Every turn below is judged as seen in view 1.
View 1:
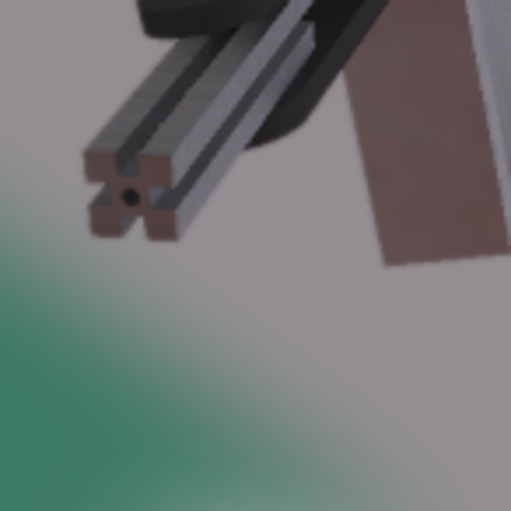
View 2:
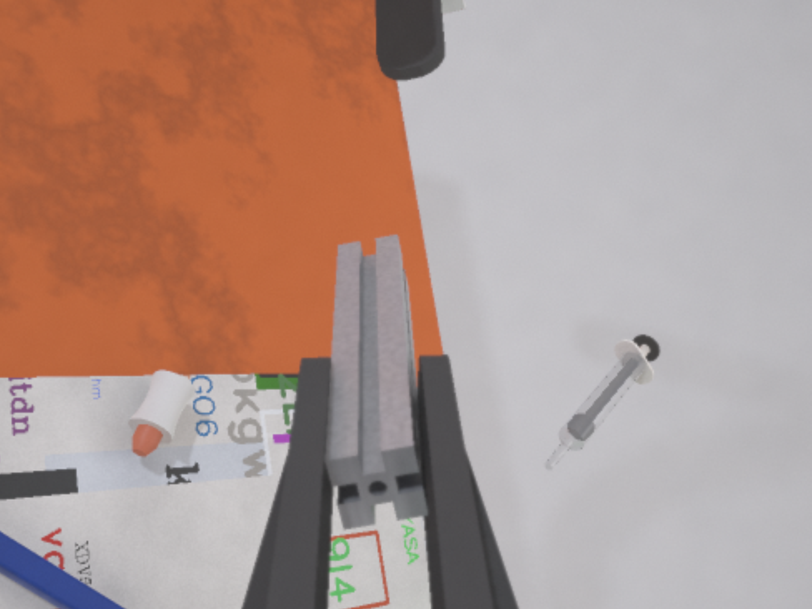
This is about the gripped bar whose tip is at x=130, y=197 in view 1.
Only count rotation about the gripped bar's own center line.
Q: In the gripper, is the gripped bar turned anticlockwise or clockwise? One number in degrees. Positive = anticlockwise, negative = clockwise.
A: -10
